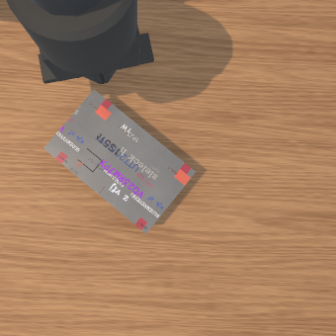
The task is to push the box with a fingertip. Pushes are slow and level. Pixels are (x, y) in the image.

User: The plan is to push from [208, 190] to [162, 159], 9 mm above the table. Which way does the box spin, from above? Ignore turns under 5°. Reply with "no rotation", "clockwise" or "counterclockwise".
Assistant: counterclockwise
